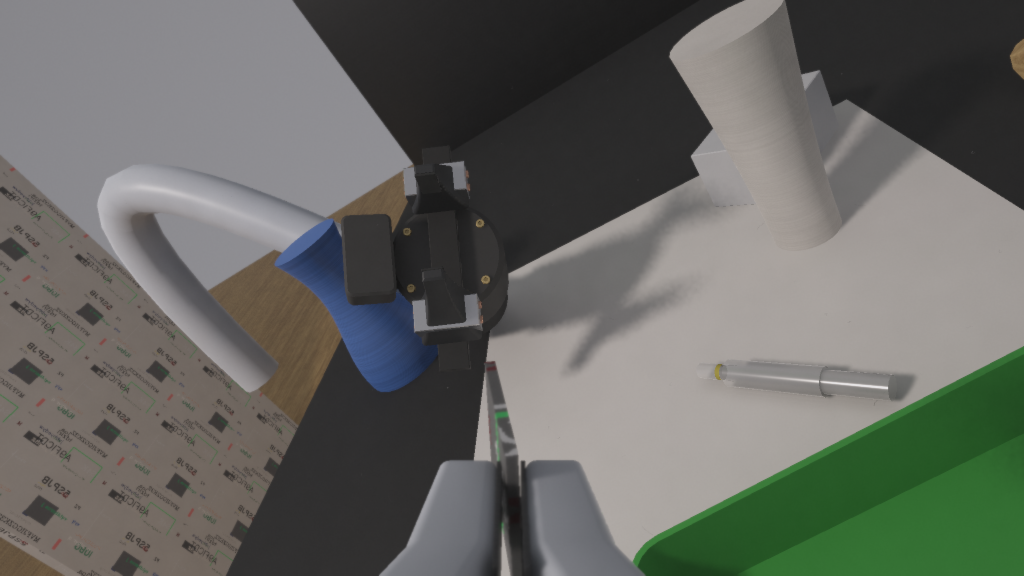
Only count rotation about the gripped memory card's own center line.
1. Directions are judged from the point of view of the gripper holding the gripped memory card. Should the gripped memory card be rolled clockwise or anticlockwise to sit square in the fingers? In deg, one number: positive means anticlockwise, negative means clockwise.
-2
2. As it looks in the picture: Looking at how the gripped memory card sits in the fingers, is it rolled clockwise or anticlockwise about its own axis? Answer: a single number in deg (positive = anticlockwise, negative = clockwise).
+2
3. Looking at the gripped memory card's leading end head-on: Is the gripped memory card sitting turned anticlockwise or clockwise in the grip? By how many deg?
clockwise, 2°
